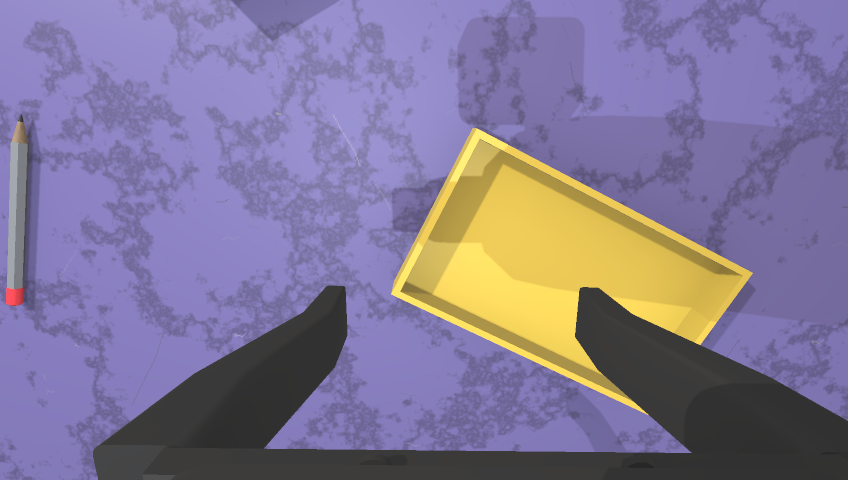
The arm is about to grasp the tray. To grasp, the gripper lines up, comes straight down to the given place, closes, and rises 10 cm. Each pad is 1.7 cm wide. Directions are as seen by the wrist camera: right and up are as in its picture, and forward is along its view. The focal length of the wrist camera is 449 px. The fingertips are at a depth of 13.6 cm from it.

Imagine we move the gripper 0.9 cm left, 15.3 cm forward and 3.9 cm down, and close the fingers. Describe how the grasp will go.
A finger hits the tray on the way in.

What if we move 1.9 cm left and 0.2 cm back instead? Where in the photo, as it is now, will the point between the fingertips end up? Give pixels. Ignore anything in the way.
(398, 313)

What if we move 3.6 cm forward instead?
(453, 297)
